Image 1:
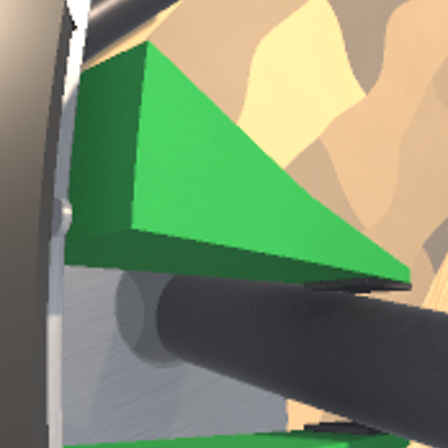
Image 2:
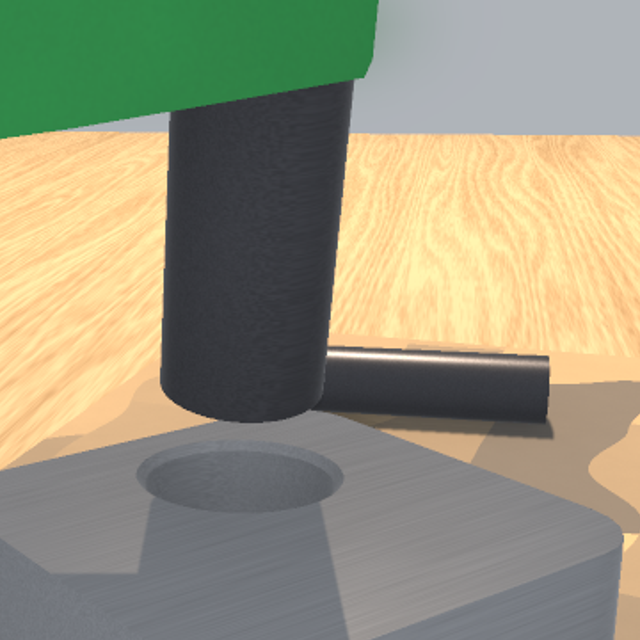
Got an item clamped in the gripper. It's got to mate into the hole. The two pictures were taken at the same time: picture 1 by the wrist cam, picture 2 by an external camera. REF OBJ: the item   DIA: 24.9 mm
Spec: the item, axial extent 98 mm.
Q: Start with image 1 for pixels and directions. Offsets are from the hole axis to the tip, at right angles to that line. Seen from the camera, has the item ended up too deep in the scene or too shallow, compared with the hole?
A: Too shallow
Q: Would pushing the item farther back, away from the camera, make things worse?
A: No
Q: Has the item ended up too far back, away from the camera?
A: No
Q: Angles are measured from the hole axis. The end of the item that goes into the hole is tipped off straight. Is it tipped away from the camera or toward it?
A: away
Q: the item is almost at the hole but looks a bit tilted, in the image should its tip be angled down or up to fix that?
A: its tip should be angled down.
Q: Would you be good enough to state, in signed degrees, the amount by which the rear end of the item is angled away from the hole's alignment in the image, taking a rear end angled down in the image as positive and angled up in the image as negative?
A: +11°
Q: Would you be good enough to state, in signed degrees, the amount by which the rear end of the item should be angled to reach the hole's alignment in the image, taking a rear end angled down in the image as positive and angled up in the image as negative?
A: -11°
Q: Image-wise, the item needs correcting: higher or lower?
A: Higher
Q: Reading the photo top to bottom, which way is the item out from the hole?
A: Toward the bottom
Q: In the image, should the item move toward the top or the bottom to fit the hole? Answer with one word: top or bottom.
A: top
